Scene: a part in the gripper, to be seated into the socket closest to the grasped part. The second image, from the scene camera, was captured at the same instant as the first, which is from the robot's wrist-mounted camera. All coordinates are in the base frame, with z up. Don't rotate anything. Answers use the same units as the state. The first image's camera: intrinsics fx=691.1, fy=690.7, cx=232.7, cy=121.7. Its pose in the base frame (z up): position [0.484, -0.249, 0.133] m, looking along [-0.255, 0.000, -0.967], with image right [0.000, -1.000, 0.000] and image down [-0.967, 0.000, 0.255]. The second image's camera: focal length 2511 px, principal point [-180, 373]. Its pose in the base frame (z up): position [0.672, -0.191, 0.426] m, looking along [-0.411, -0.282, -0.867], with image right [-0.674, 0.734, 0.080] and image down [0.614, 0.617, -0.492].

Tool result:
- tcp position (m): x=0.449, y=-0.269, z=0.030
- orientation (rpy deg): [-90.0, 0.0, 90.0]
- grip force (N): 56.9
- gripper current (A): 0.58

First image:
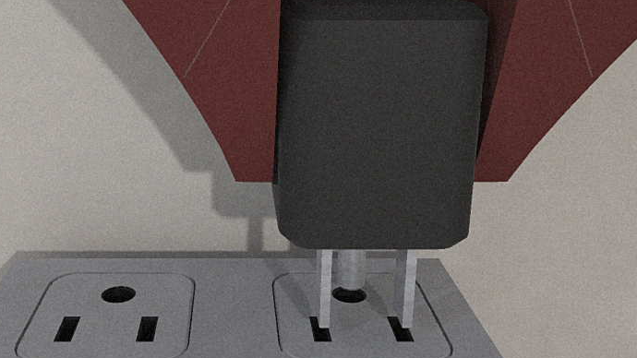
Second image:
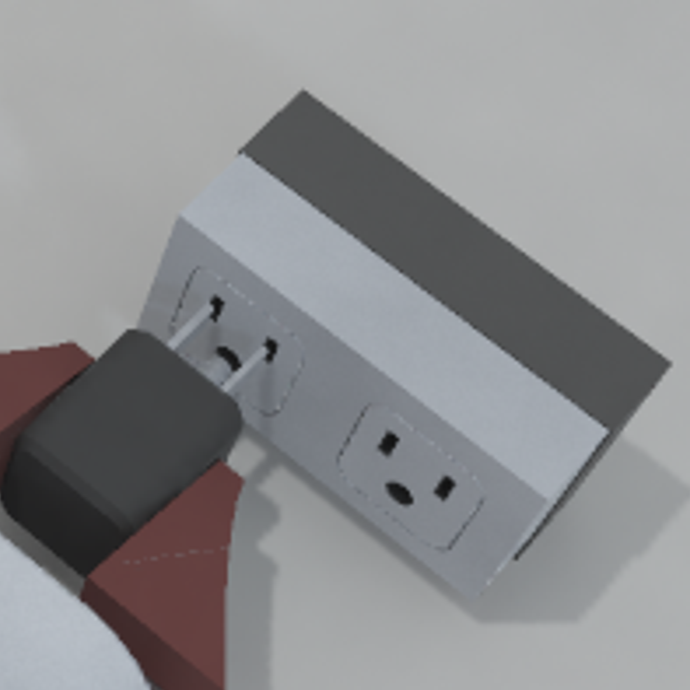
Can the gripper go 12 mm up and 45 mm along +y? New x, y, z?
x=0.449, y=-0.224, z=0.042
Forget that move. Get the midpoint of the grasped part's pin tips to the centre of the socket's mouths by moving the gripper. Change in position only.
x=-0.002, y=0.000, z=0.000
